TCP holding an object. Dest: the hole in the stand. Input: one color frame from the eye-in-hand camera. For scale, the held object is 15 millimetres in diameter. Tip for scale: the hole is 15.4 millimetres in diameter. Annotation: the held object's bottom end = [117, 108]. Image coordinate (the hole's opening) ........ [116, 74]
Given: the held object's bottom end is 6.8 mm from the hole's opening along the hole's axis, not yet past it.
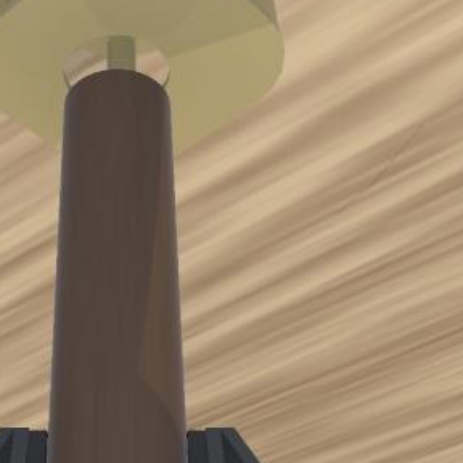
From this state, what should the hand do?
It's lined up and straight, so guide it straight in.
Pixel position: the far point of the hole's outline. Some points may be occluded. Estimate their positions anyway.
[116, 112]
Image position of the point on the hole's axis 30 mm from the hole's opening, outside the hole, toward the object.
[116, 238]
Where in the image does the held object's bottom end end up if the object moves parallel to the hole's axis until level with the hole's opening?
[117, 74]
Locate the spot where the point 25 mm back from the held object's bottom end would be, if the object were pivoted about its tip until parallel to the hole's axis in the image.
[117, 250]
